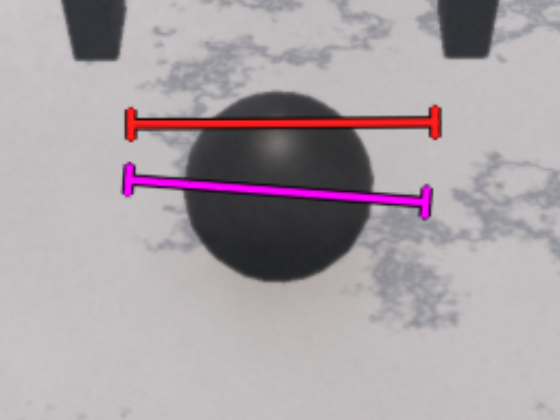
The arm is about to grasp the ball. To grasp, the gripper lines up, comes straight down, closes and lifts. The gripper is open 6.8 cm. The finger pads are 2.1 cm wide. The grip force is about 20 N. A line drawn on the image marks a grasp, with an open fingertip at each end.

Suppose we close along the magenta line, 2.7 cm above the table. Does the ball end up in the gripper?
Yes.
